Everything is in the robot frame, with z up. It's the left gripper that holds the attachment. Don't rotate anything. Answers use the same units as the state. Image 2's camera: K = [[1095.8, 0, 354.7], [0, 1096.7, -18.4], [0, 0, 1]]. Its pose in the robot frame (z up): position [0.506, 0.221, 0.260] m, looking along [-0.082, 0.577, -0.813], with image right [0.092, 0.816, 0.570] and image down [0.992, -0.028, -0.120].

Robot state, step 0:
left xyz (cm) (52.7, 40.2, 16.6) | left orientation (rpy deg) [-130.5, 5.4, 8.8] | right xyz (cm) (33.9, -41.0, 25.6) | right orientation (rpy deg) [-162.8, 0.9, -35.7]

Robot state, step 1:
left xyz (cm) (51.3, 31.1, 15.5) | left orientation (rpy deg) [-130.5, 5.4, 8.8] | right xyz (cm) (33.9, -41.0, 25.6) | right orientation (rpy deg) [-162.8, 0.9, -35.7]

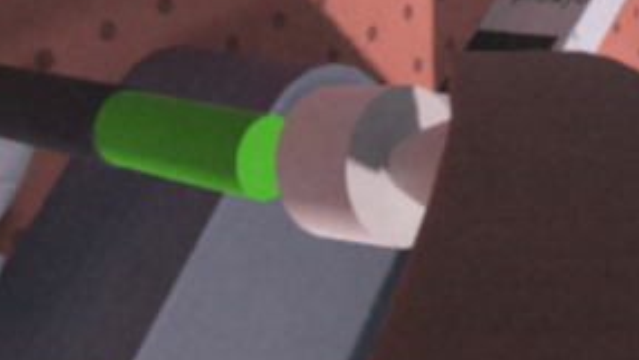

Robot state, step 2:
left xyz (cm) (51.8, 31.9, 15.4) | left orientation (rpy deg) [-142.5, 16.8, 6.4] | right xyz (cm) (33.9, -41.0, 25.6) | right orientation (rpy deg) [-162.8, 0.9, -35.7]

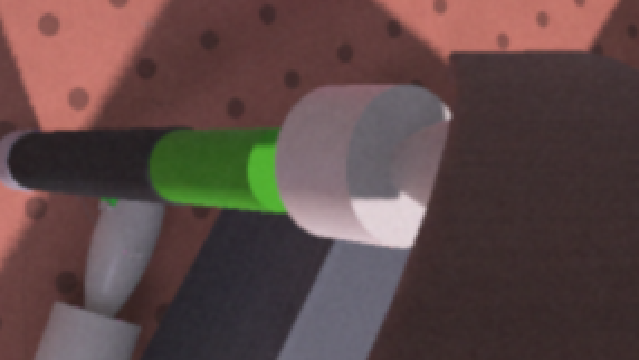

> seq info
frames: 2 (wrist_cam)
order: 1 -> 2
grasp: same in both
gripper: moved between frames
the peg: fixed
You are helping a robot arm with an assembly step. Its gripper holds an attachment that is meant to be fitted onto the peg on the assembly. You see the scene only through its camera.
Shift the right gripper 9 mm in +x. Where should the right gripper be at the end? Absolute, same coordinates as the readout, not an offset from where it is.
(34.8, -41.0, 25.6)
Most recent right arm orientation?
[-162.8, 0.9, -35.7]
